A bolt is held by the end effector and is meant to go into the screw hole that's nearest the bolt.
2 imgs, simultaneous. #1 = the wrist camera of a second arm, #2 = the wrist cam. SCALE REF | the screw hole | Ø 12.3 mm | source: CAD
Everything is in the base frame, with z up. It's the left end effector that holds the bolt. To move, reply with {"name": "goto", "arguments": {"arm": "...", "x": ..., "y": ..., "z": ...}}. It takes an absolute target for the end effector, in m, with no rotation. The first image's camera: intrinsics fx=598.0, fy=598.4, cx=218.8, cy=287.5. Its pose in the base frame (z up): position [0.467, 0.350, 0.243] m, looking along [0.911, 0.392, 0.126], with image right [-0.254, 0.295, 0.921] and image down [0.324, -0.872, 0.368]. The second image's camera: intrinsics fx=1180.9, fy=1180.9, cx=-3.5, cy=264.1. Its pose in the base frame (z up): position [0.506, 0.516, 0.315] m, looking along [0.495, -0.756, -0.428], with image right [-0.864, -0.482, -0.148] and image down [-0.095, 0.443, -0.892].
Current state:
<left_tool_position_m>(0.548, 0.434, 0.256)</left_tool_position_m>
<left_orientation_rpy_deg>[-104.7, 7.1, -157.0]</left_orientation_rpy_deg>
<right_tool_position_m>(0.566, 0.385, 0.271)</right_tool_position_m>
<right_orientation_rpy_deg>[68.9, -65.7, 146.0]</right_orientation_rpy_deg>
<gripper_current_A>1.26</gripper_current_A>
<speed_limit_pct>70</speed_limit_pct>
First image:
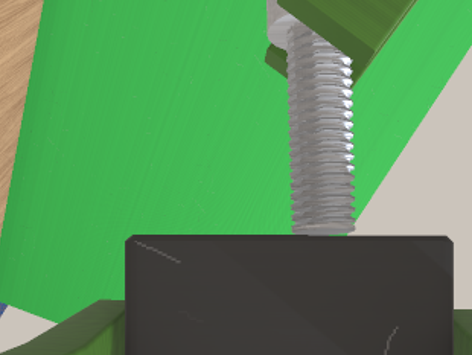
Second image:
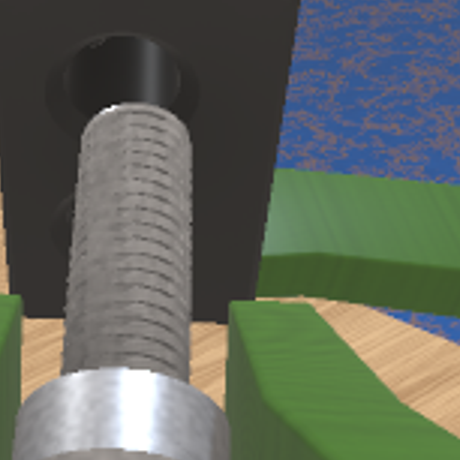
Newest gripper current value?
1.26 A
